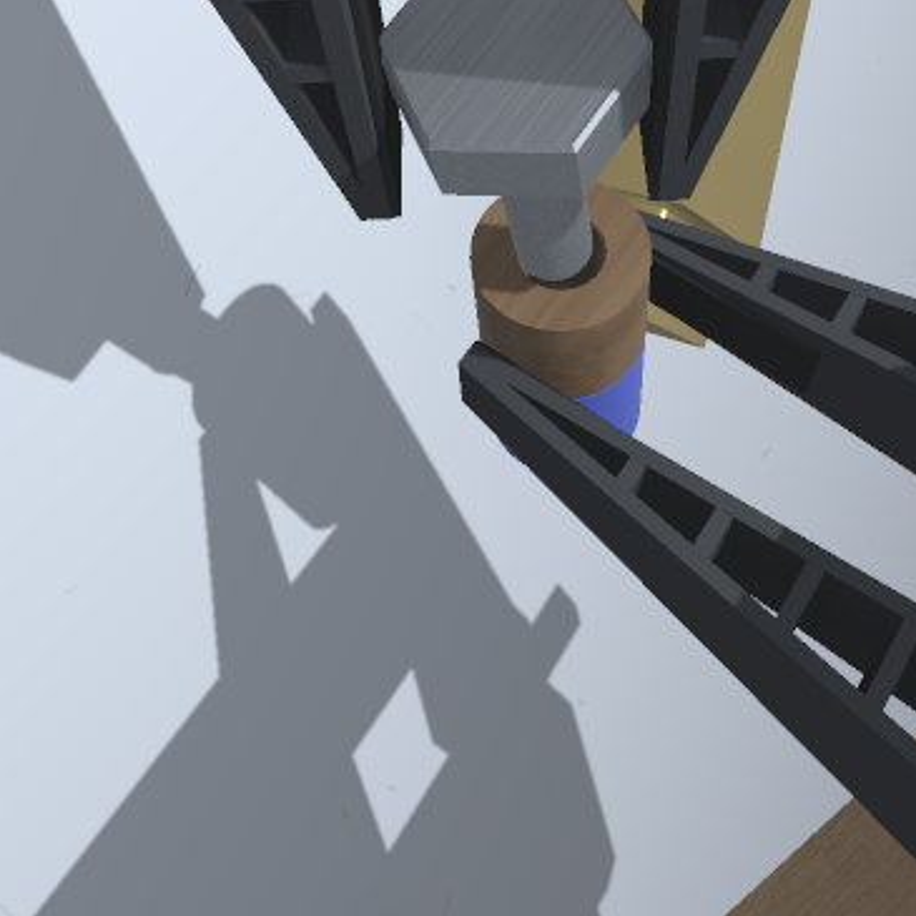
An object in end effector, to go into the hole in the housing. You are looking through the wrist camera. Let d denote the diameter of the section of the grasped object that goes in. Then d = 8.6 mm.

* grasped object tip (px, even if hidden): x=554, y=247
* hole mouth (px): x=560, y=250
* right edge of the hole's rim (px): x=604, y=248
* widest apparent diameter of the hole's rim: 87 px
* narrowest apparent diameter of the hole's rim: 74 px
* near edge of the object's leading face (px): x=555, y=276
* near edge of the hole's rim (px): x=561, y=288
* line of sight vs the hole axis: 31.9 degrees
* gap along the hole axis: 5 mm
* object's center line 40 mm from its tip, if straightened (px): x=546, y=8
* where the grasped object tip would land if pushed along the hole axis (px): x=555, y=268

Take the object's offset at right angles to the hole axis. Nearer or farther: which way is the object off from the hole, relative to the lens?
Nearer

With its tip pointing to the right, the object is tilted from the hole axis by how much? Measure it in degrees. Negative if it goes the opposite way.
4.2

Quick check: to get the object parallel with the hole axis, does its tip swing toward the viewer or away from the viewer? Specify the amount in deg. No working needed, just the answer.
toward, 6.8 degrees

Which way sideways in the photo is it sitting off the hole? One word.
left

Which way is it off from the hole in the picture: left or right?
Left
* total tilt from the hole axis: 8.0 degrees
